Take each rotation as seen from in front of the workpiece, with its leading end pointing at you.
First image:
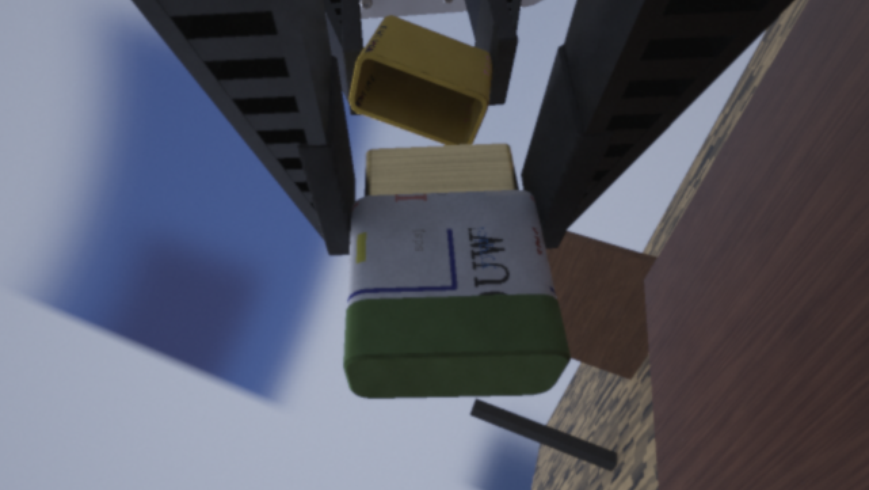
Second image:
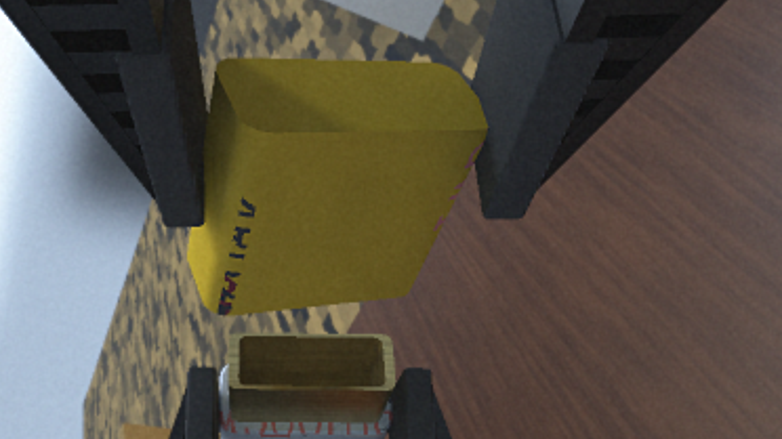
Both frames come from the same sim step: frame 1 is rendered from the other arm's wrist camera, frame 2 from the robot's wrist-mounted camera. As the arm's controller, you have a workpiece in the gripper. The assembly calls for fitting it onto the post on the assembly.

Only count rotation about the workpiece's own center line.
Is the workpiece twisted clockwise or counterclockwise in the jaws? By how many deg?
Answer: Clockwise, 18 degrees
